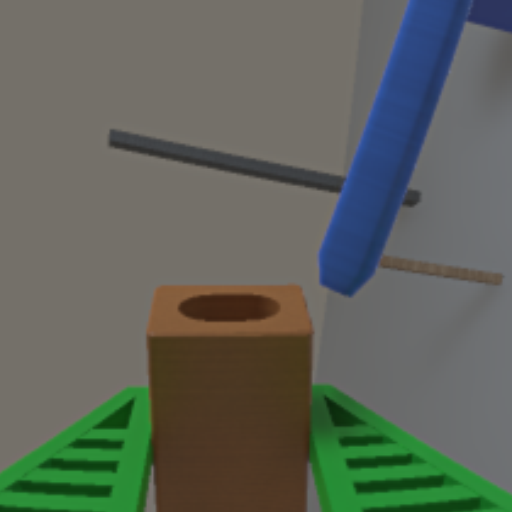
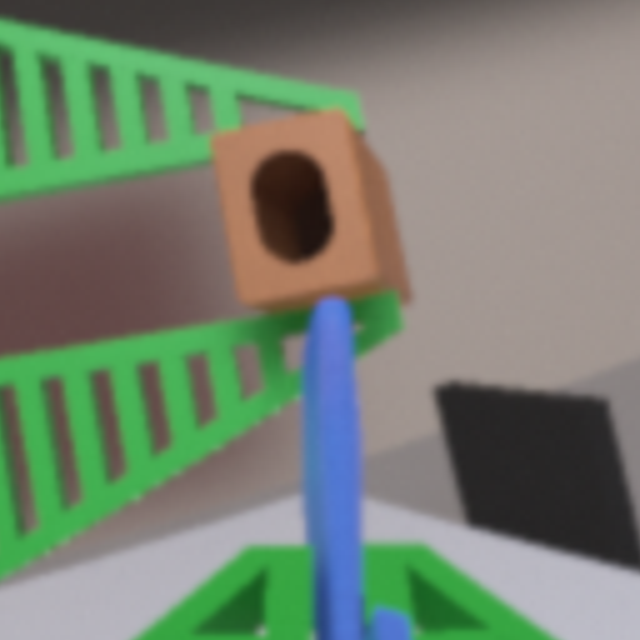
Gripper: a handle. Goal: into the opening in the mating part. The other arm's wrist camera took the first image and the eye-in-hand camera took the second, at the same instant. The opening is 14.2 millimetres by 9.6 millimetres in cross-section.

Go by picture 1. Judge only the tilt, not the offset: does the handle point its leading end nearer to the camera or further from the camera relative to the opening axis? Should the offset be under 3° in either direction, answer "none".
Nearer
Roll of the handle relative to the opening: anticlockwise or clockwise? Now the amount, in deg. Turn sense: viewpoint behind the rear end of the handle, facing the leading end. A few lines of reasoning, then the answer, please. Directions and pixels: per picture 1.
Across its leading end, its midline runs from [320, 282] to [352, 297]
Matched to the opening, that would run from [319, 284] to [352, 295]
So it's rolled about 30° clockwise
So: Clockwise, 30°
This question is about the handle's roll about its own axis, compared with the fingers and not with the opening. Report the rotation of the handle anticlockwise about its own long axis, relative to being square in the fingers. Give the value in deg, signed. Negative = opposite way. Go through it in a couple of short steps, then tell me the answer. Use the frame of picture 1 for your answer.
Across its leading end, its midline runs from [320, 282] to [352, 297]
Square in the fingers, that would run from [318, 283] to [353, 295]
So it's rolled about 18° clockwise
So: -18
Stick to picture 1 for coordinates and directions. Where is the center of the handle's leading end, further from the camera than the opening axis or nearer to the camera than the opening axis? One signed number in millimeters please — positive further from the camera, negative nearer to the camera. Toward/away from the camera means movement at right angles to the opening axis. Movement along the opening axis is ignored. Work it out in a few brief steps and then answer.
Leading end at [336, 289], opening at [229, 307]
Gap along the axis ≈ 1.7 mm
Pushed straight in, it lands at [335, 300]
Its miss has a component of 7.8 px further from the camera
Scale that way ≈ 2.77 px/mm
Offset = 7.8 / 2.77 = 2.8 mm
So: 2.8
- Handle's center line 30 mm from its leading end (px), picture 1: [410, 89]
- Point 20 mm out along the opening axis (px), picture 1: [228, 168]
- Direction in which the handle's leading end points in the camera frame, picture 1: [-0.33, 0.94, 0.01]
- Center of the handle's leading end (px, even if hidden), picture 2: [325, 324]
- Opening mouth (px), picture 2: [292, 206]
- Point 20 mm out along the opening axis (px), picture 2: [262, 183]
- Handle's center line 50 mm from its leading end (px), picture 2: [332, 472]
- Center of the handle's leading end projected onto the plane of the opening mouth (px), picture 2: [327, 325]
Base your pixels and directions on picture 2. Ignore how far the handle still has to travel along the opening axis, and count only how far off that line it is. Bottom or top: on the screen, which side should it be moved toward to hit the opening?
top
